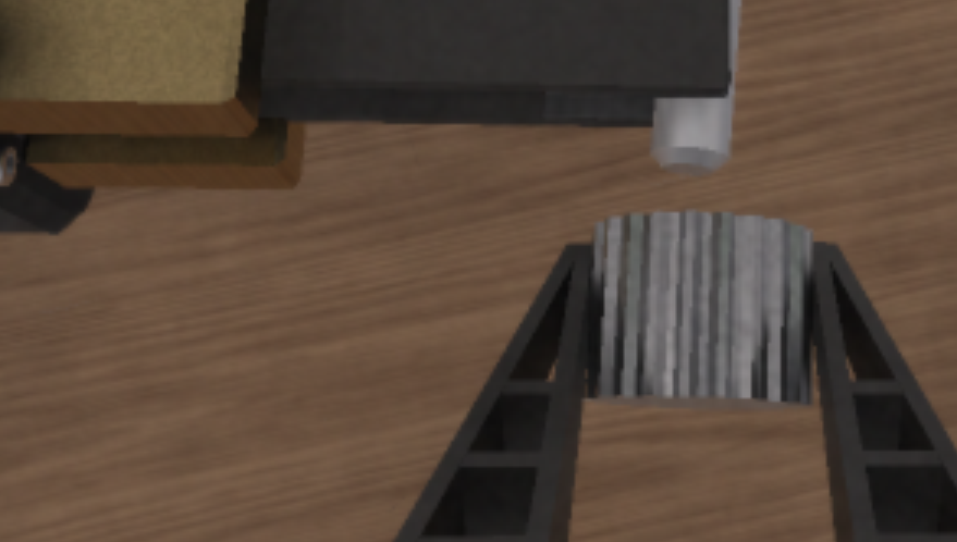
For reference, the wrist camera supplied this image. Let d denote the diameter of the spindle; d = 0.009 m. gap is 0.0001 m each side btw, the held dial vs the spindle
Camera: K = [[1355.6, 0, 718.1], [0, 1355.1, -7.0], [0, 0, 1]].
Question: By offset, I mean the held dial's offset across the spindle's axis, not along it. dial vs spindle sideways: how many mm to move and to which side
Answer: 2.2 mm, left
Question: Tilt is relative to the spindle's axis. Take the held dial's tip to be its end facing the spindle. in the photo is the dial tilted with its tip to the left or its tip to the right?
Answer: left
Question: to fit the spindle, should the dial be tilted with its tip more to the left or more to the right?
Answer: right
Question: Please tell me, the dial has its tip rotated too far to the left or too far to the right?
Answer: Too far to the left.
